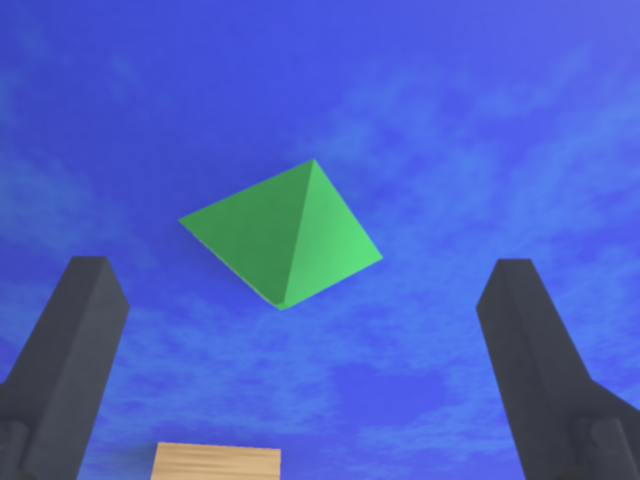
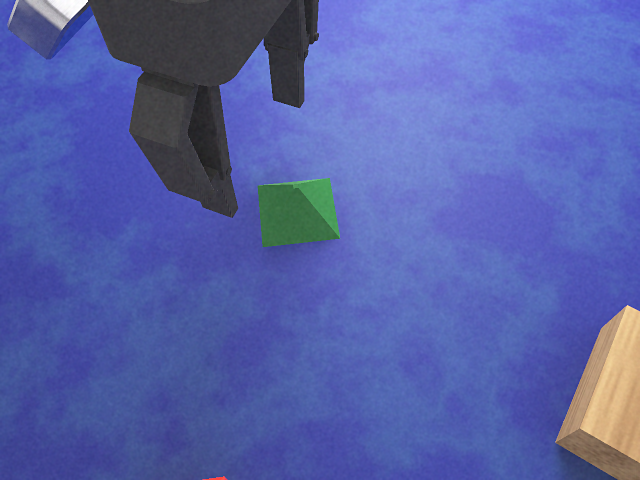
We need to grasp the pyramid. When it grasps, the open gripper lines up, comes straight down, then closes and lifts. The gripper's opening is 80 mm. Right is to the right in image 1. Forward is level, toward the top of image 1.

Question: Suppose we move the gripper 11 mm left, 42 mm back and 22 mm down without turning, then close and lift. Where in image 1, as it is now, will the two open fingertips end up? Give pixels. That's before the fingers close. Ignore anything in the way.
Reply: (145, 310) and (400, 310)

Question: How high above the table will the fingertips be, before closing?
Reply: 16 mm

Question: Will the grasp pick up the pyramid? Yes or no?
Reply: No
